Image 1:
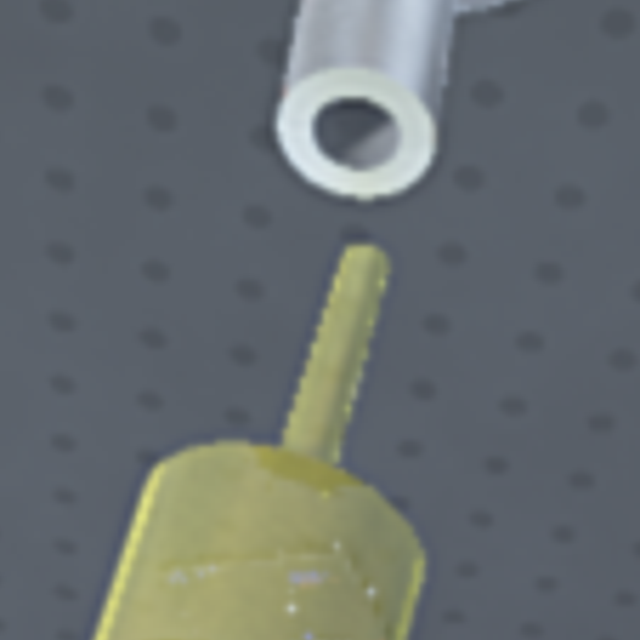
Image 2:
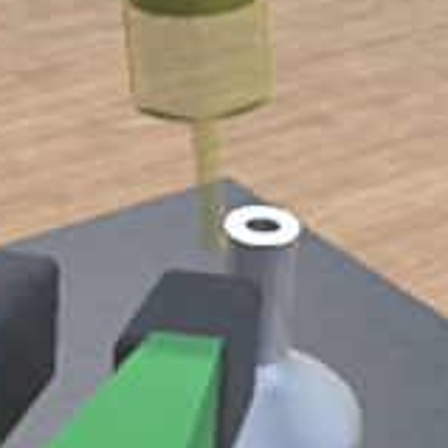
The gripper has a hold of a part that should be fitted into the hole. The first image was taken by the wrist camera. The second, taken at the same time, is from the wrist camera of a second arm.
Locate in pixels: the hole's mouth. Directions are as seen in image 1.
(356, 134)

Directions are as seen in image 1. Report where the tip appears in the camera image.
(367, 260)

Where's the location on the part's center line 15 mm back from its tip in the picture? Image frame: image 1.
(312, 441)

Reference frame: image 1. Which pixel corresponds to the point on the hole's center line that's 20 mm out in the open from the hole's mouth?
(313, 380)

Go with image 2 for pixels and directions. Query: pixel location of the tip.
(214, 248)

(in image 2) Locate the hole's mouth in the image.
(262, 225)

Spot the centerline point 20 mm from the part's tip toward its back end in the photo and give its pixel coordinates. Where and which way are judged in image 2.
(203, 112)

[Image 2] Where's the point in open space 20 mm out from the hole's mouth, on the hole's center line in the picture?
(272, 95)

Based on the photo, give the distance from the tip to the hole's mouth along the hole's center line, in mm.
0.3

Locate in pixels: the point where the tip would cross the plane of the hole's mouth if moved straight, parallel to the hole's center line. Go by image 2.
(214, 250)

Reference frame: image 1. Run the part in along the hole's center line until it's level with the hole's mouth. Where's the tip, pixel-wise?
(367, 257)

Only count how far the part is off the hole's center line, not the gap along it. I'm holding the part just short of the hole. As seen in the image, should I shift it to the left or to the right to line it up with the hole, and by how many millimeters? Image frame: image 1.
To the left, 2.1 mm

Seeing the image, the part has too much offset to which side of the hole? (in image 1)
The right

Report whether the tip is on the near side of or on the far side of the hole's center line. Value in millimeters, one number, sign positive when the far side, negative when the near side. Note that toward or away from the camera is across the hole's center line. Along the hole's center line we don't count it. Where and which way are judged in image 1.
10.0

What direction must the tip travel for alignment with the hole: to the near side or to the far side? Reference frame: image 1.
Near side

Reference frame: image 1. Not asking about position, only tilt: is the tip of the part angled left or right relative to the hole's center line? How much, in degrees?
5.9 degrees right

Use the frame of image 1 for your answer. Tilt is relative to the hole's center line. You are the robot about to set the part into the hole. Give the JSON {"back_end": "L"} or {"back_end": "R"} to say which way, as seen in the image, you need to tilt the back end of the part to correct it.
{"back_end": "R"}

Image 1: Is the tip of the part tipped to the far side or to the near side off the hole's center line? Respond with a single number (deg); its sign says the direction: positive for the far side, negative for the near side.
-4.2

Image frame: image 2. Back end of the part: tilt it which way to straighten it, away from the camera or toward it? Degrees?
Toward the camera, 2.0°

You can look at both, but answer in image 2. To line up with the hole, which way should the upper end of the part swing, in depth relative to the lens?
Toward the lens
